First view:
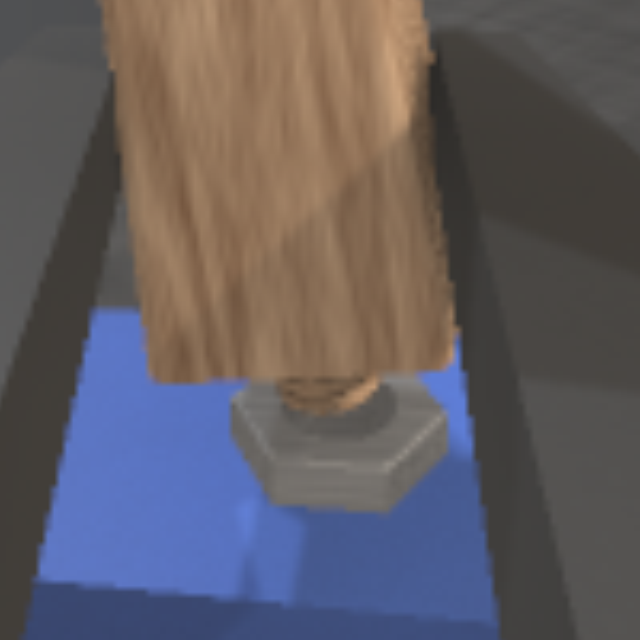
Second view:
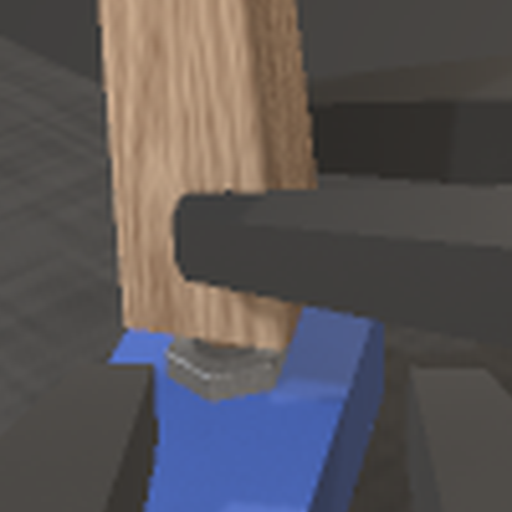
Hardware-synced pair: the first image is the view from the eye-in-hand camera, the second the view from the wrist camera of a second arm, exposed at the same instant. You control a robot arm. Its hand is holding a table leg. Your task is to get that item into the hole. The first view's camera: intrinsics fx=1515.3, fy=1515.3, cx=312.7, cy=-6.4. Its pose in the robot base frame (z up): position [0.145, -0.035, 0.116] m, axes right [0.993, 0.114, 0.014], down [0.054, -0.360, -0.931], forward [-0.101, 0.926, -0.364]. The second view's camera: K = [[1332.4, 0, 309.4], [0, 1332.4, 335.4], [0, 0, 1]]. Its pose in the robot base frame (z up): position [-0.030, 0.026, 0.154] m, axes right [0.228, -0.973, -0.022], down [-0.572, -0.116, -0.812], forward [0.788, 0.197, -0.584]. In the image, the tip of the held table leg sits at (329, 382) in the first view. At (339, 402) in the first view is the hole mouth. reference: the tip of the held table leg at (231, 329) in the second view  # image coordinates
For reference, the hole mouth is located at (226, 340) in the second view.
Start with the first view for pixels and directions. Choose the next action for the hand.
Tilt the table leg's tail end 9° right, pivoting on its tip. Shift the table leg 1.0 mm right and 1.1 mm to the far side. Then push it straight in.

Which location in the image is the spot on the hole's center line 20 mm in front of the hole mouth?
(343, 212)

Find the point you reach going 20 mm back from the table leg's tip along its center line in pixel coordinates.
(298, 191)

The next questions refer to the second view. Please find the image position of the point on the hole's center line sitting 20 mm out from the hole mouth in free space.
(219, 233)

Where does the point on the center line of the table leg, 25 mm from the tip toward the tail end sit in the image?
(219, 205)

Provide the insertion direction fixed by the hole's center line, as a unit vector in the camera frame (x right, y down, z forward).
[0.02, 0.81, 0.58]

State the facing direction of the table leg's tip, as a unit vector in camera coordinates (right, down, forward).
[0.03, 0.72, 0.70]

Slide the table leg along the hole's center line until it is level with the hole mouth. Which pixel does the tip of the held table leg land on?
(232, 343)

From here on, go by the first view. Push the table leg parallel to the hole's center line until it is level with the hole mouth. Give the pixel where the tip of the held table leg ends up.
(328, 409)

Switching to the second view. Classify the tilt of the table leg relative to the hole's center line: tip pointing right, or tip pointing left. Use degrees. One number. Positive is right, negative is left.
1
